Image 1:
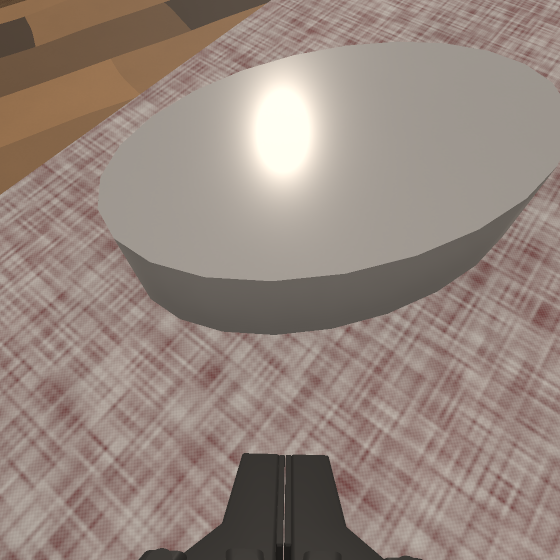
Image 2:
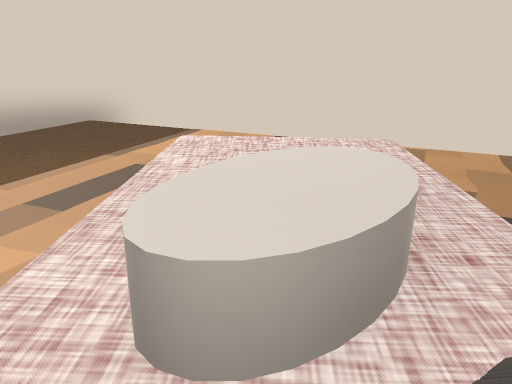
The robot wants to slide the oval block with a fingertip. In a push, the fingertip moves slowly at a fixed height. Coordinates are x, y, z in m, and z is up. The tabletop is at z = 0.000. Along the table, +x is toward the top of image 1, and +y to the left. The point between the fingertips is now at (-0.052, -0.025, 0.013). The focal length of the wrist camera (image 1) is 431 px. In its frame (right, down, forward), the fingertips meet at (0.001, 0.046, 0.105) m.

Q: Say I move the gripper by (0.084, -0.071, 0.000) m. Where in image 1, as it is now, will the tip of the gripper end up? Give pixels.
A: (493, 199)

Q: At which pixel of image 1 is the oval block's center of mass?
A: (339, 180)

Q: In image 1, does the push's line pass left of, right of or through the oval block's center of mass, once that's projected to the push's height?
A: Right of it

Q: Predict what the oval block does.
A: It slides, and turns counterclockwise by about 20° (seen from above).
